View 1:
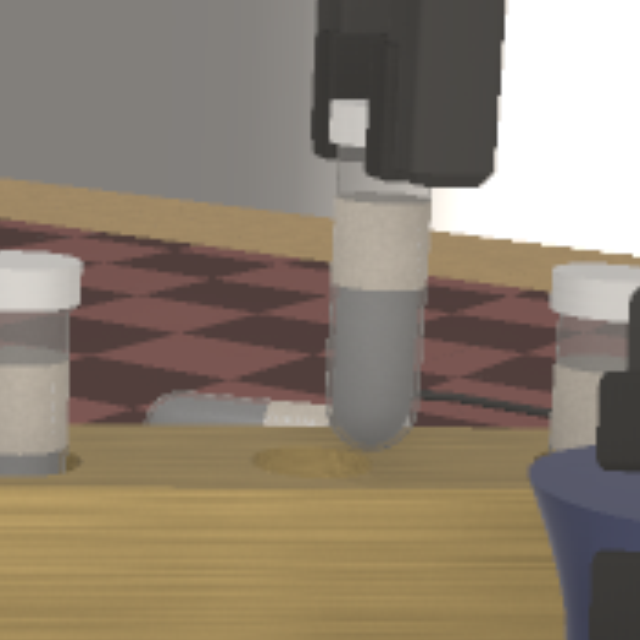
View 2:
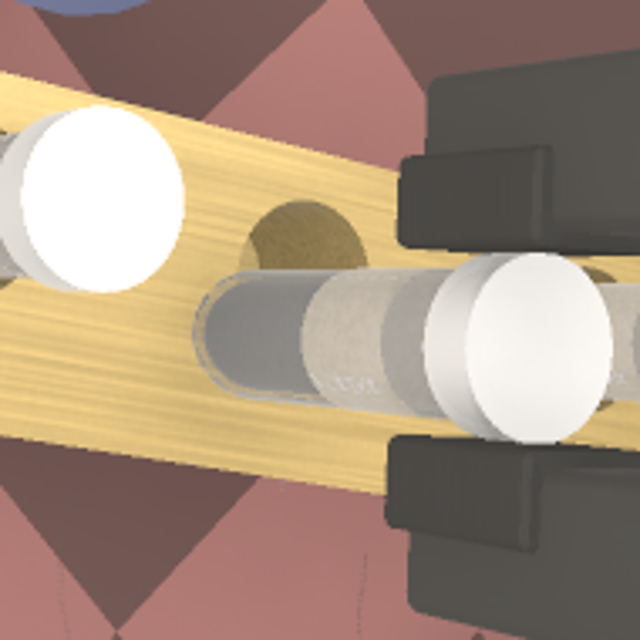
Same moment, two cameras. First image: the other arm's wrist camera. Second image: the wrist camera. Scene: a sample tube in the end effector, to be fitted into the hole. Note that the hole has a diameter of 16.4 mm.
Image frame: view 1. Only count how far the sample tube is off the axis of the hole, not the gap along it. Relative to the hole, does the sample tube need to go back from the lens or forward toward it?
Forward toward the lens, 8.5 mm.
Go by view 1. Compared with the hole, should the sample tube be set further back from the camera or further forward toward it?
Further forward
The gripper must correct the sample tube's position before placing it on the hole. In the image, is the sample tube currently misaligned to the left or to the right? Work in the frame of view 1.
To the right
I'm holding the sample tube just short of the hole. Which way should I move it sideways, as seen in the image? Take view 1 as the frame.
Left.
